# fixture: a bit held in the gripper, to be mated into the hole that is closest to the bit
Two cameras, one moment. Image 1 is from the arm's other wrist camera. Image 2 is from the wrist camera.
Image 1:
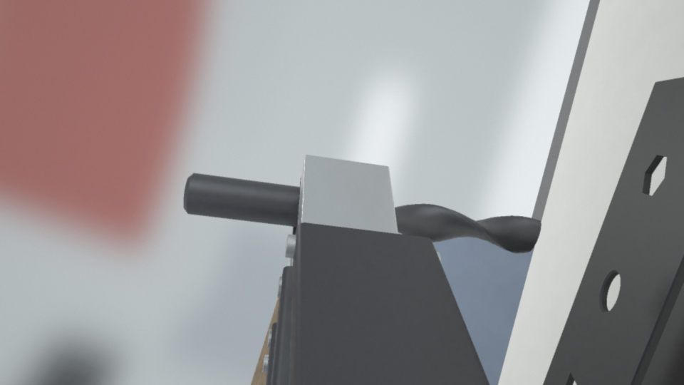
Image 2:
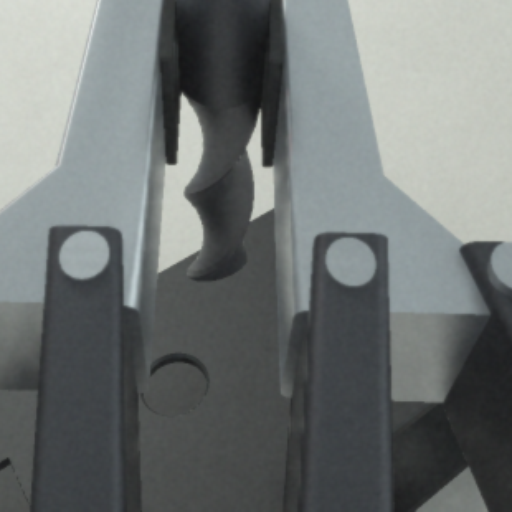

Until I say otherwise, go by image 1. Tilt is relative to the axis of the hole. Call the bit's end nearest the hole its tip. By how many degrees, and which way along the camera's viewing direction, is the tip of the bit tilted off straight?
18° away from the camera

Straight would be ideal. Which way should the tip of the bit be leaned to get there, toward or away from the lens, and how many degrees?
Toward the lens, 18°

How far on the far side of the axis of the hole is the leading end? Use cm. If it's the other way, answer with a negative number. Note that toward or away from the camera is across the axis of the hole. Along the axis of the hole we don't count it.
-0.60

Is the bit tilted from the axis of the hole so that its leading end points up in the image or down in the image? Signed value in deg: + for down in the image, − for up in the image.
-9

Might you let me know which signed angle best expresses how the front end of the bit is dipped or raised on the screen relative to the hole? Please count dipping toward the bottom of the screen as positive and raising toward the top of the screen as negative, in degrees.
-9°
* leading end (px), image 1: x=533, y=236
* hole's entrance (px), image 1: x=609, y=291
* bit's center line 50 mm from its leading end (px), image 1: x=372, y=216
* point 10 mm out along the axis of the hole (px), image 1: x=575, y=281
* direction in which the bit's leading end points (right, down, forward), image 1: [0.98, 0.13, 0.14]
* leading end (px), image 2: x=217, y=265
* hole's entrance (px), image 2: x=174, y=383
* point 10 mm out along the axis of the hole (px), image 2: x=167, y=346
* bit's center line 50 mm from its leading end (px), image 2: x=220, y=104
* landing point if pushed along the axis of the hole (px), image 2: x=231, y=368
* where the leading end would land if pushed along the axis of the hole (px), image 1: x=626, y=263

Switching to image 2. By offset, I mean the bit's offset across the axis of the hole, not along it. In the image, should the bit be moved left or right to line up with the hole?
Left

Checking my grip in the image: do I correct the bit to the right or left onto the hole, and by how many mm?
Left, 11.1 mm
